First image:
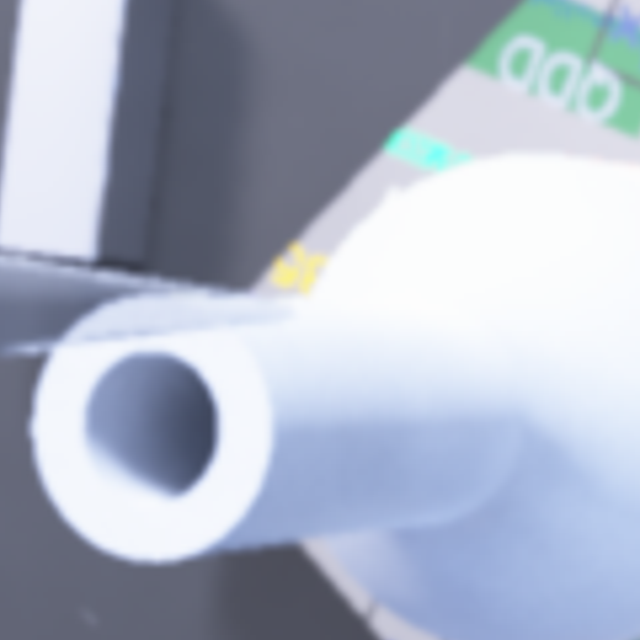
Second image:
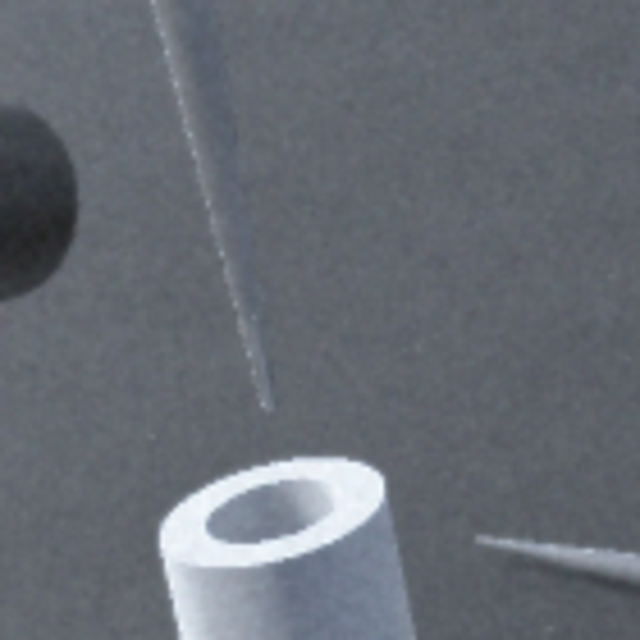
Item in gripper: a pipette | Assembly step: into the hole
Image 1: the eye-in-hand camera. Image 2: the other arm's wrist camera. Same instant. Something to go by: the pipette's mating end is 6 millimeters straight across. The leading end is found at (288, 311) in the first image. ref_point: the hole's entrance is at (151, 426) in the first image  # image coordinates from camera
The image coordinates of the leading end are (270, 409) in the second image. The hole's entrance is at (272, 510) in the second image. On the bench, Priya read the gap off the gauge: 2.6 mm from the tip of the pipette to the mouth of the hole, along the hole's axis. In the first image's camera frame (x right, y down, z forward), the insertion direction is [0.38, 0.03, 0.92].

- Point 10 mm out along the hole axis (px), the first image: (75, 430)
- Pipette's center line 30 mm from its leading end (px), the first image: (52, 306)
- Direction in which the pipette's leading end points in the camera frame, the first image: [0.38, 0.03, 0.92]
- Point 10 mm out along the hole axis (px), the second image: (246, 384)
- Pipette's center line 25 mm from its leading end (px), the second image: (207, 108)
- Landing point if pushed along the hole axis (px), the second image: (276, 439)
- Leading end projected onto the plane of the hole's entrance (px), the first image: (305, 311)
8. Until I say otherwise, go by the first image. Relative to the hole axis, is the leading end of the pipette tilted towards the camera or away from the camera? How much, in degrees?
0°
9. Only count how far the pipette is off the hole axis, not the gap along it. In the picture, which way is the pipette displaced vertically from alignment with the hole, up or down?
Up
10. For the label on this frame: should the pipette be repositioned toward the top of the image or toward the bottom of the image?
Bottom
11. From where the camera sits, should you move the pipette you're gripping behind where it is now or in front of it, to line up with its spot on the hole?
Behind
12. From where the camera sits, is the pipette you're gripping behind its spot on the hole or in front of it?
In front
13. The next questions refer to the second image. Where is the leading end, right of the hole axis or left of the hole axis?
Right
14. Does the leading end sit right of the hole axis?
Yes
